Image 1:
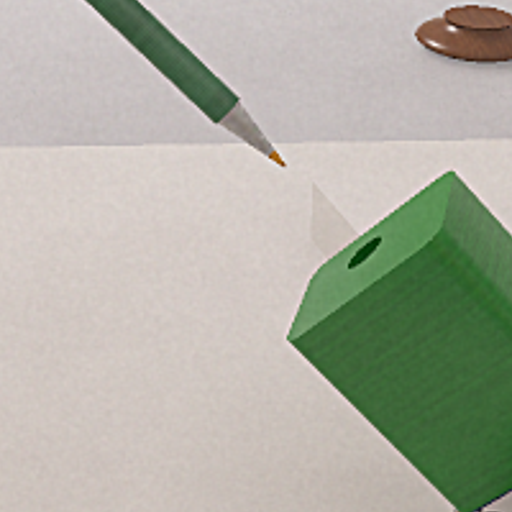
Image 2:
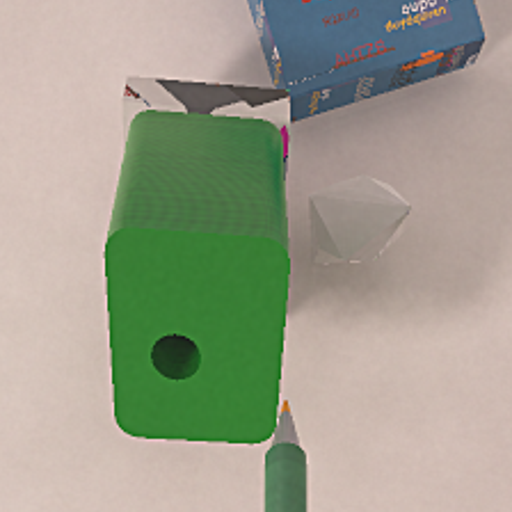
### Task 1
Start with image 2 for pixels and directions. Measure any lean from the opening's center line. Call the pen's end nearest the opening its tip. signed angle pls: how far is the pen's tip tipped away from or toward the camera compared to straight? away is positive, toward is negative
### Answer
-4°
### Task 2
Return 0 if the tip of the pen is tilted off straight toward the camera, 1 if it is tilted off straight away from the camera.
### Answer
0
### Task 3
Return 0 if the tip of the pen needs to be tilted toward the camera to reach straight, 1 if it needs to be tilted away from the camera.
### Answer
1
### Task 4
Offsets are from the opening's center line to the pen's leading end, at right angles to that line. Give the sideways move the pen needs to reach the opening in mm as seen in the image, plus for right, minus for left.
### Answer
-22.0 mm
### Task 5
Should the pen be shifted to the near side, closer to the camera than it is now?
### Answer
No
